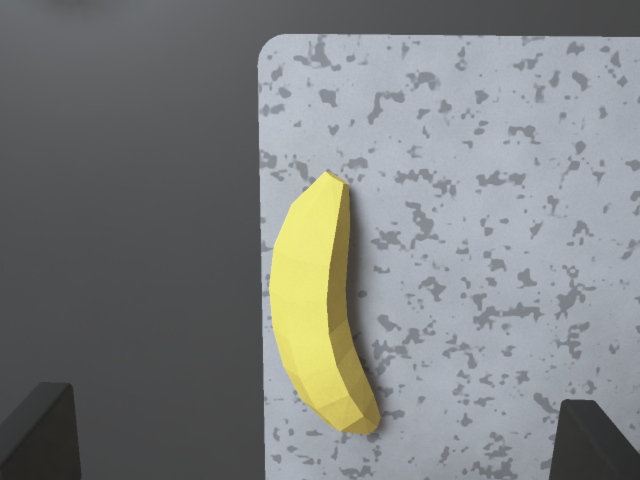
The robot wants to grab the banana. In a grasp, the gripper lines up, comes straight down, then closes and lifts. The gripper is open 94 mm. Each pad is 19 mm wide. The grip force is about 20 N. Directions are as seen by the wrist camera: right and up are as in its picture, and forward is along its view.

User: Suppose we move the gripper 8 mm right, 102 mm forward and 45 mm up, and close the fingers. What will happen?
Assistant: It's held firmly, and lifts cleanly.

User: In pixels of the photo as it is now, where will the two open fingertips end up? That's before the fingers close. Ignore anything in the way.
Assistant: [215, 222] and [464, 230]
